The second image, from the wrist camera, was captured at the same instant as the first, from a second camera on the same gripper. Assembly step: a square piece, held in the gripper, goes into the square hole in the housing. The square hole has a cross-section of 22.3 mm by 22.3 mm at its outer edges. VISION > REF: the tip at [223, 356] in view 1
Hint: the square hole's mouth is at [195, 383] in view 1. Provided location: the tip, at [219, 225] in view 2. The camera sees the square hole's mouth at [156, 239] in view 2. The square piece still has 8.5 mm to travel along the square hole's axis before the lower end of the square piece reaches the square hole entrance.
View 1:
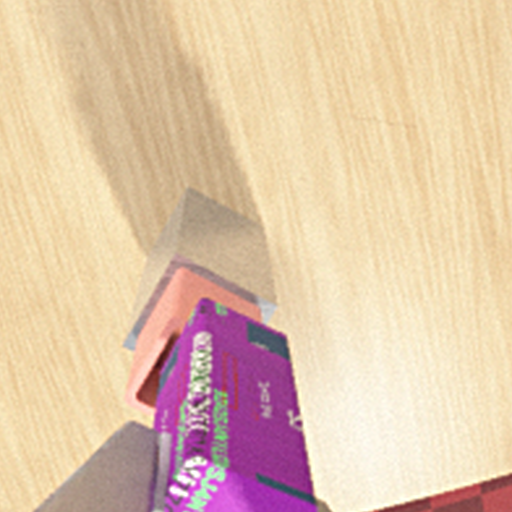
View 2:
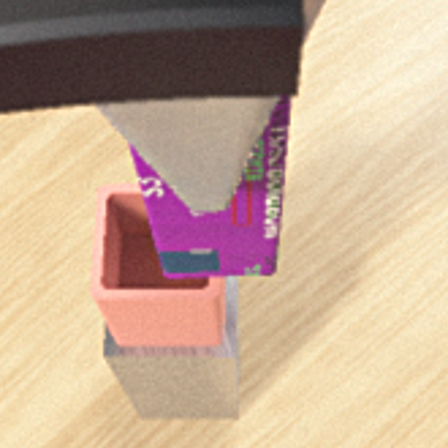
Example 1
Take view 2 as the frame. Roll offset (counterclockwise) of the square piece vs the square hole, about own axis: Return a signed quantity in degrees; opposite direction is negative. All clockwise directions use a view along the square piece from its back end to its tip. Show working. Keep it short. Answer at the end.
Across its tip, its midline runs from [162, 227] to [275, 224]
Matched to the square hole, that would run from [162, 225] to [275, 226]
So it's rolled about 2° counterclockwise
Answer: 2
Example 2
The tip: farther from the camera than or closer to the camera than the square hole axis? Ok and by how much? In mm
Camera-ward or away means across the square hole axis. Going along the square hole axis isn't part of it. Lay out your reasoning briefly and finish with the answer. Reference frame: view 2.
View 2: tip at [219, 225], square hole at [156, 239]
View 1: tip at [223, 356], square hole at [195, 383]
Let g be the gap along the axis, d the offset away from view 2's camera, and s the offset to the right in view 2
s ≈ 12.8 mm
In view 2 it looks -0.3 mm out along the axis: 0.4 g + 0.91 d - 0.08 s = -0.3
In view 1 it looks -6.6 mm out along the axis: 0.45 g - 0.22 d - 0.86 s = -6.6
Solving: g = 8.4 mm, d = -2.9 mm
Answer: closer, 2.9 mm
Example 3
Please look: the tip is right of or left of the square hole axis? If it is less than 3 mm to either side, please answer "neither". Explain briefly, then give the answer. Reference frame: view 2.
Tip at [219, 225], square hole at [156, 239]
Gap along the axis ≈ 8.5 mm
Pushed straight in, it lands at [220, 241]
Its miss has a component of 62.2 px right
Scale that way ≈ 4.88 px/mm
Offset = 62.2 / 4.88 = 12.7 mm
Answer: right
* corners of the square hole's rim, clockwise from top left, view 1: [176, 325], [258, 367], [213, 437], [132, 398]
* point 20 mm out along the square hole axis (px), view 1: [192, 424]
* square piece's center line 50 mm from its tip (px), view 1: [224, 477]
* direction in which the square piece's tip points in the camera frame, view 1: [0.00, -0.24, 0.97]
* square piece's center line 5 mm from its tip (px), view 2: [218, 215]
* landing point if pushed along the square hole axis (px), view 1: [223, 341]
